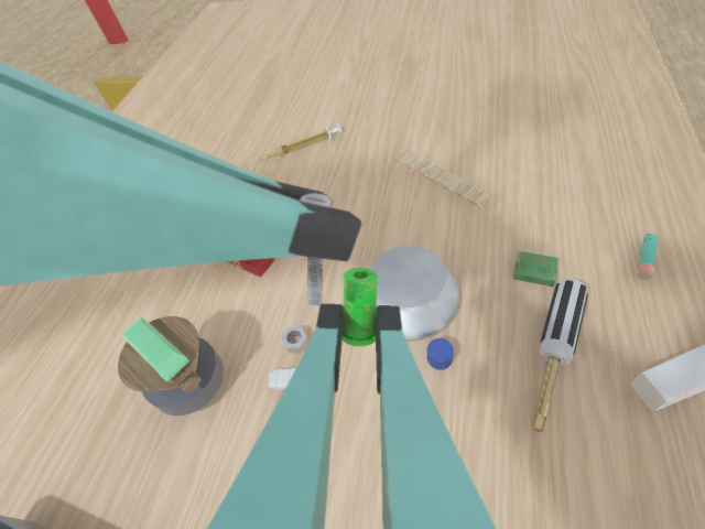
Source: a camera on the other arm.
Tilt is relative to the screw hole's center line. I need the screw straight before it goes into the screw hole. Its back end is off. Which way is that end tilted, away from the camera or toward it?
Toward the camera.
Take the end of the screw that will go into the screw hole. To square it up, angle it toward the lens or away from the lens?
Toward the lens
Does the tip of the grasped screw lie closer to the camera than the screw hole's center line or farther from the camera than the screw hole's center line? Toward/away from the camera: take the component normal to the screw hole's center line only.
Closer
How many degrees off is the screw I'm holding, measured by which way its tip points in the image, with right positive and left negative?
-2°
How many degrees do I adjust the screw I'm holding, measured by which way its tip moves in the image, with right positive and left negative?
2°
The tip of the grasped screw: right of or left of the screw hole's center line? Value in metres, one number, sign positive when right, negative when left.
-0.0164
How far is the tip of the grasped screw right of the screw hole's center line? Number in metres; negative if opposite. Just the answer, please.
-0.0164
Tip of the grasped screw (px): [314, 302]
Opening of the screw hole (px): [360, 275]
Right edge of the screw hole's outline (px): [368, 275]
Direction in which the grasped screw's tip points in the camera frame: [-0.05, 0.84, 0.55]
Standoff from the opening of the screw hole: 0.0013 m
